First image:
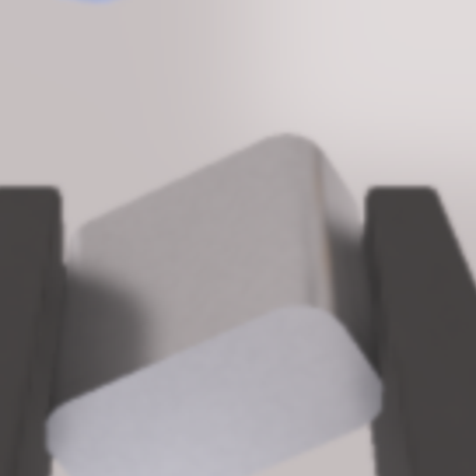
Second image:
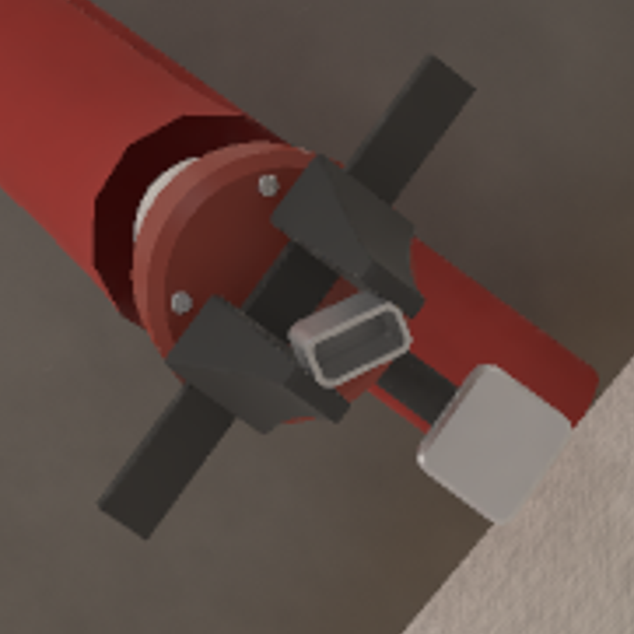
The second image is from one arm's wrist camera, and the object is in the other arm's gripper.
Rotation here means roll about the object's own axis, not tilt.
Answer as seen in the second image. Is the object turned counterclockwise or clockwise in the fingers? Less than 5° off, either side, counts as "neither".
clockwise
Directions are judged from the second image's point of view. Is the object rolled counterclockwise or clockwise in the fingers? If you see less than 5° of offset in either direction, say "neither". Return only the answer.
clockwise
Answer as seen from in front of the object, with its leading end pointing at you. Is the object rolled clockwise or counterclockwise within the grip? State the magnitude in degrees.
clockwise, 30°
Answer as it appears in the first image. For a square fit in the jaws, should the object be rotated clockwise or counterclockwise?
clockwise
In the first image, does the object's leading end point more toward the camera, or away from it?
away
